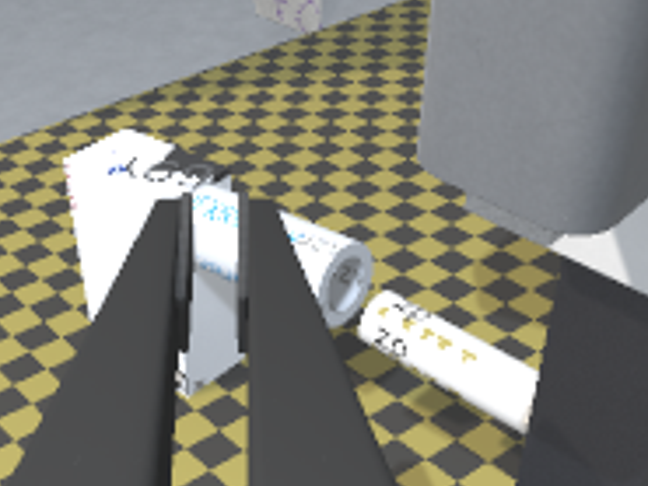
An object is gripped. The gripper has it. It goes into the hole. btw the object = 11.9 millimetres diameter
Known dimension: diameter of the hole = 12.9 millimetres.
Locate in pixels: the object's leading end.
(377, 316)
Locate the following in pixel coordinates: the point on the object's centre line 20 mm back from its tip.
(456, 360)
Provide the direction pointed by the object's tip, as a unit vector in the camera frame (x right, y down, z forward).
[-0.73, -0.42, 0.55]
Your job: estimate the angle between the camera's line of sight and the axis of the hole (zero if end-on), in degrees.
58 deg
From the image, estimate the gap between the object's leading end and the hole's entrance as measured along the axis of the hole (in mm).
11.7 mm
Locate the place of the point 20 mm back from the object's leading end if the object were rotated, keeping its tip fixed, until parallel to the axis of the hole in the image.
(458, 351)
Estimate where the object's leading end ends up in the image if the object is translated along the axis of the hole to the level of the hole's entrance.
(333, 297)
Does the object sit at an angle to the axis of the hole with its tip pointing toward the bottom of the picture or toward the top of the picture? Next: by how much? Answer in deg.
Up, 5 deg
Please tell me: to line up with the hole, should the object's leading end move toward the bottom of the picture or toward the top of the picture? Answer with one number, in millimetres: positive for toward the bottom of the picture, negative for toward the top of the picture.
-3.5
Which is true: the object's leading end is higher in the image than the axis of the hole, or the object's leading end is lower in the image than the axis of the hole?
Lower
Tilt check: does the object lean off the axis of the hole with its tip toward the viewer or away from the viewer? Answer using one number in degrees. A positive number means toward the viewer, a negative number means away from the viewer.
3
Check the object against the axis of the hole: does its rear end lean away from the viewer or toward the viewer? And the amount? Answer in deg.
Away, 3 deg
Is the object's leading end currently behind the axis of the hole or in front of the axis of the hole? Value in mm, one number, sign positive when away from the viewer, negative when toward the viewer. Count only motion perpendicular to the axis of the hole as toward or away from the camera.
-2.6
